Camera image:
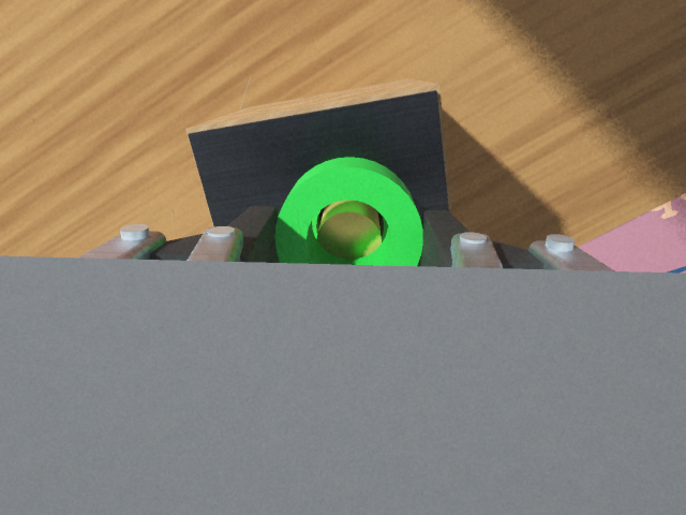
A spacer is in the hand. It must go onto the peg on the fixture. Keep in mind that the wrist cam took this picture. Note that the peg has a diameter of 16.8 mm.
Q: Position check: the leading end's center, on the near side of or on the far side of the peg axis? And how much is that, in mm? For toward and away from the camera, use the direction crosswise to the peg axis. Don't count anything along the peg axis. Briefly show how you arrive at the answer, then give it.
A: Leading end at (350, 223), peg at (349, 243)
Gap along the axis ≈ 1.1 mm
Pushed straight on, it lands at (350, 222)
Its miss has a component of 20.7 px to the near side
Scale that way ≈ 3.7 px/mm
Offset = 20.7 / 3.7 = 5.6 mm
So: Near side, 5.6 mm
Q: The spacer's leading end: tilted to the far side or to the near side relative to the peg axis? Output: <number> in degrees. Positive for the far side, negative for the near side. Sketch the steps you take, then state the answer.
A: If it were straight, the spacer would be seen about 18° from end-on
It's seen about 18° from end-on
Its rear end leans 18 - 18 = 0°
So: 0
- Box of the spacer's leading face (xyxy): [283, 157, 416, 284]
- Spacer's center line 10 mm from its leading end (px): (349, 236)
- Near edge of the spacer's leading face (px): (354, 157)
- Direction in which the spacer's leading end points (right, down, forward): [0.01, -0.36, 0.93]
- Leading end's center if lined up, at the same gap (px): (348, 244)
